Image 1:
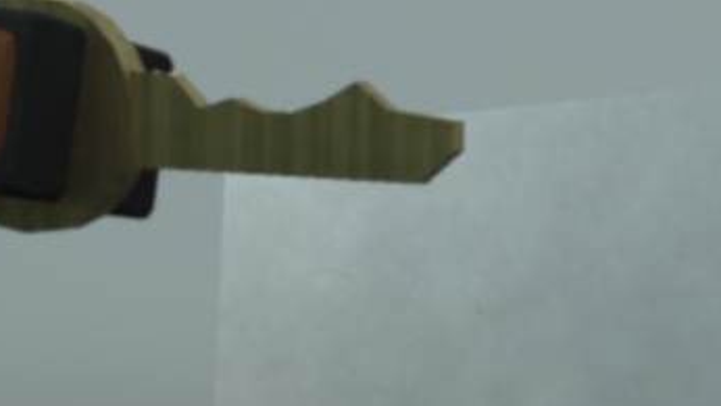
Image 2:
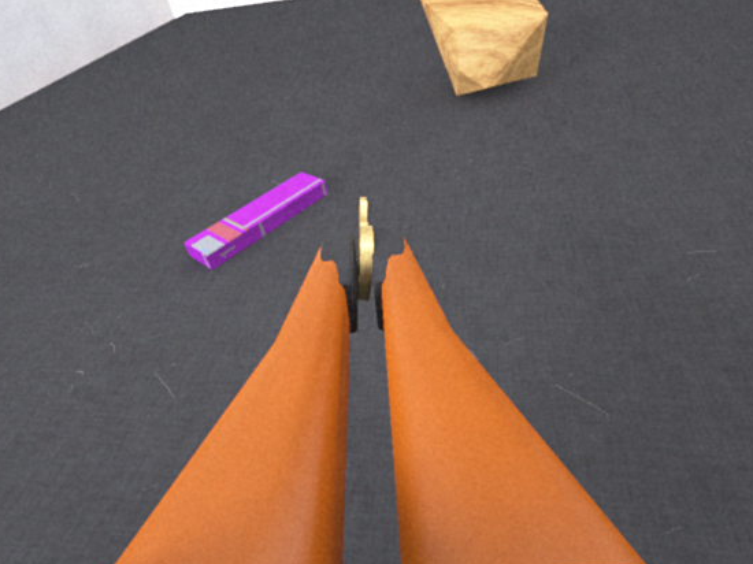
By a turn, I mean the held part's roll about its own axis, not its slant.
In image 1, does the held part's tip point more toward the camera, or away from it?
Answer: Toward
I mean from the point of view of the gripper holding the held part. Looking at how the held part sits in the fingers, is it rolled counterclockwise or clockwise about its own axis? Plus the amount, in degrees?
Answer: 9° clockwise
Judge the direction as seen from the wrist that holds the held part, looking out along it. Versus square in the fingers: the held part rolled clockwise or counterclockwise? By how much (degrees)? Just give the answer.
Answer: 9° clockwise
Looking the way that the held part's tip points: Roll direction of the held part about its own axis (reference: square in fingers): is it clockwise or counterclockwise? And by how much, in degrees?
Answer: 9° clockwise
